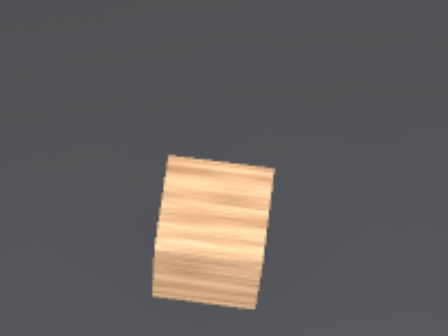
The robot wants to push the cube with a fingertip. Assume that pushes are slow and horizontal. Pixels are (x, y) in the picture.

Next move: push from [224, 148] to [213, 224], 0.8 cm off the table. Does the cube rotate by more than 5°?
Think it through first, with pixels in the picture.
In the picture, it goes mostly down.
The center of mass is at [212, 233]. Projected to the push's height, it's at [210, 246].
The push's line passes through the center of mass.
Pushing down, through the center of mass, slides it with almost no turn.
Answer: No
